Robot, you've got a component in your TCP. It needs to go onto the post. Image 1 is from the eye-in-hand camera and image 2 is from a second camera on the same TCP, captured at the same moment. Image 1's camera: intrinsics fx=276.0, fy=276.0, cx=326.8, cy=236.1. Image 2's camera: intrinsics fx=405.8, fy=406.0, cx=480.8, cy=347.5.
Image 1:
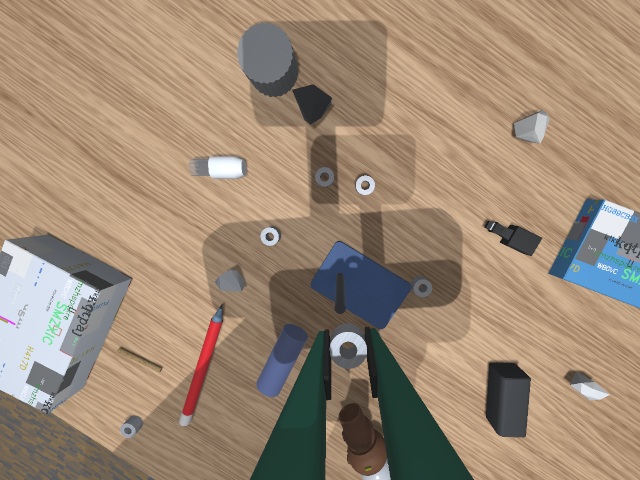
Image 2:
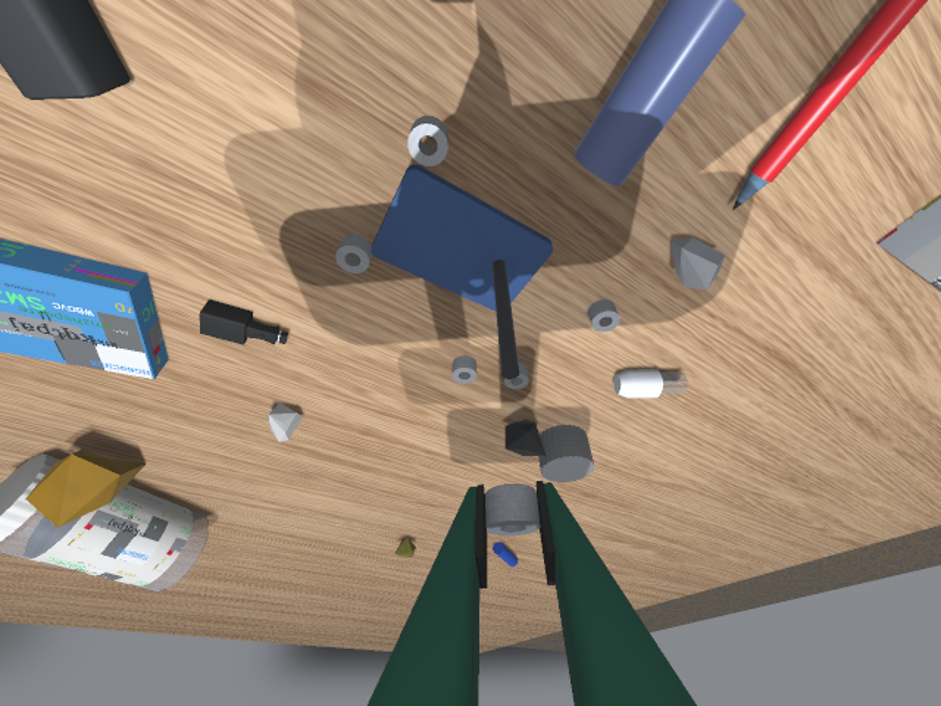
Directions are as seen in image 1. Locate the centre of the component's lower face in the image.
(347, 340)

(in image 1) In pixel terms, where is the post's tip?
(340, 308)

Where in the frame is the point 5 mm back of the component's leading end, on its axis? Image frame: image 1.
(348, 345)

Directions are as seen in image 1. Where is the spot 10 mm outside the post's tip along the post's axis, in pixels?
(340, 316)

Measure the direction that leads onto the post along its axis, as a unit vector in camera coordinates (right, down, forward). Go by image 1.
[0.05, -0.13, 0.99]

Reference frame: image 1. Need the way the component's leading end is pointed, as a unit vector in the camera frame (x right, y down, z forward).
[0.05, -0.03, 1.00]

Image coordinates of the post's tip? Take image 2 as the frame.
(510, 373)

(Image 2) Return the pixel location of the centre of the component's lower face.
(510, 492)

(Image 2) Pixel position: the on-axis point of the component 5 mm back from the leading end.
(512, 511)

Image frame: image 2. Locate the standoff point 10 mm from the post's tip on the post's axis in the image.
(512, 397)

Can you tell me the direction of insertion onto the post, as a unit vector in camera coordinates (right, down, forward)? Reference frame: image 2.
[-0.03, -0.71, 0.70]

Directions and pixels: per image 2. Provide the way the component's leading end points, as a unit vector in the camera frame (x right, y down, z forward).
[-0.03, -0.78, 0.63]

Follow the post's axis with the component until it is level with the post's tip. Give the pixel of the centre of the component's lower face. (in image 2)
(501, 379)

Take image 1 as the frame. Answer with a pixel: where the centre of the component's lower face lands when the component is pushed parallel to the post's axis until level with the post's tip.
(345, 303)

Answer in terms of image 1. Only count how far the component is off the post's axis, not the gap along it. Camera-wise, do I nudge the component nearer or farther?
farther

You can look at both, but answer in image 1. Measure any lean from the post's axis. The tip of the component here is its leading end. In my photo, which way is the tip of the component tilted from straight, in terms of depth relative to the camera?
Away from the camera

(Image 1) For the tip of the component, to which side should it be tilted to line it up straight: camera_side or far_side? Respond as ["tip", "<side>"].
["tip", "camera_side"]
